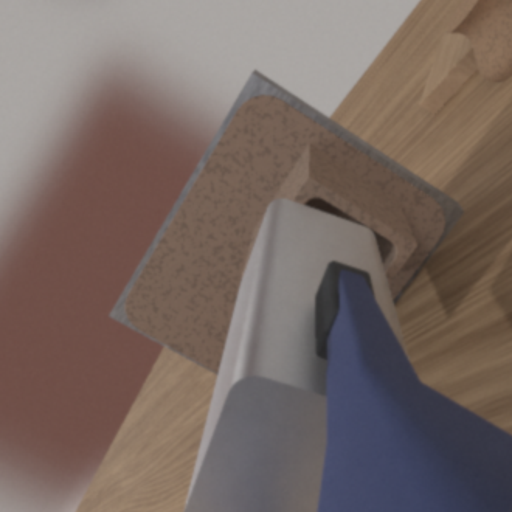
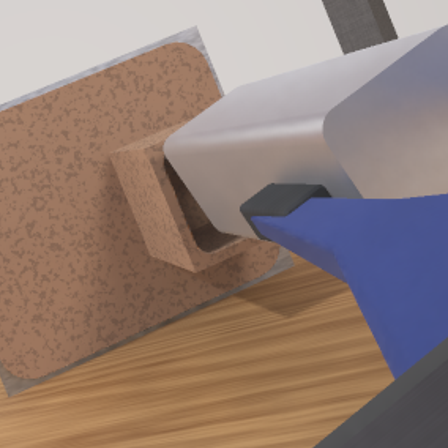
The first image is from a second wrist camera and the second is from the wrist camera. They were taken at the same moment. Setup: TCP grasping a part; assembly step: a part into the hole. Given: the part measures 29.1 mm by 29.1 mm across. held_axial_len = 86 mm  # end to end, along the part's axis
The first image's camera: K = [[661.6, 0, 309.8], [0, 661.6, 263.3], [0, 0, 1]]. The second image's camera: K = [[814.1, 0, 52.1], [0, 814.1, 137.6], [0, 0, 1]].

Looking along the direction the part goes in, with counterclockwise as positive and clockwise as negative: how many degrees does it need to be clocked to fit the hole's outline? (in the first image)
-13°
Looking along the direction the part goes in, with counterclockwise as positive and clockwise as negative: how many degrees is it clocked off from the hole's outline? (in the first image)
13°
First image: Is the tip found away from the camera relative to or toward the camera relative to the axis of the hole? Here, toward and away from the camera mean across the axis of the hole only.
toward
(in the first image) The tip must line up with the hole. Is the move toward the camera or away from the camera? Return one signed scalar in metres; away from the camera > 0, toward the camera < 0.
+0.0043
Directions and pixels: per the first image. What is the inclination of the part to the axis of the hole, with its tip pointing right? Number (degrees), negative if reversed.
0
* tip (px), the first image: (307, 263)
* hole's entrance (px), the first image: (328, 263)
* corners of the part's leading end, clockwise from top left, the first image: (272, 194), (379, 231), (339, 327), (236, 293)
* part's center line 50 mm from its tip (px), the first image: (305, 358)
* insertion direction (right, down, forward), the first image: [0.00, -0.36, 0.93]
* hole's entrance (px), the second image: (229, 184)
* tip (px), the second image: (235, 158)
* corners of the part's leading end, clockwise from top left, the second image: (157, 144), (247, 79), (310, 172), (222, 238)
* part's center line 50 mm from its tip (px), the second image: (328, 153)
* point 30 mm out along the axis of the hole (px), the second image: (275, 186)
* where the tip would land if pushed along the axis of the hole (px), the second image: (220, 159)
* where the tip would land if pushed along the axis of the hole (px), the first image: (307, 249)
